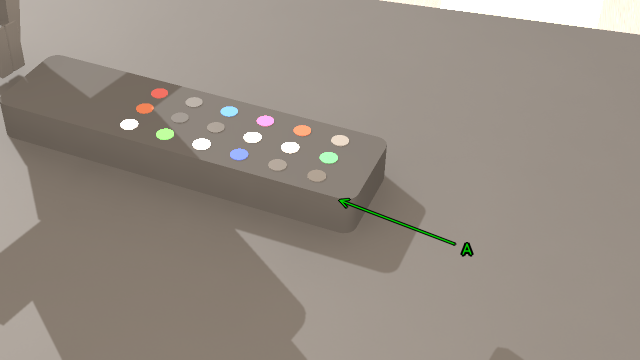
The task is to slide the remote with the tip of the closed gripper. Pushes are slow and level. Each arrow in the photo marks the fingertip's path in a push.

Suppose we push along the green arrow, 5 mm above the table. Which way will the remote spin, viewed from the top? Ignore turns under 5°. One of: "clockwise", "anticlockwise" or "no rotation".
no rotation
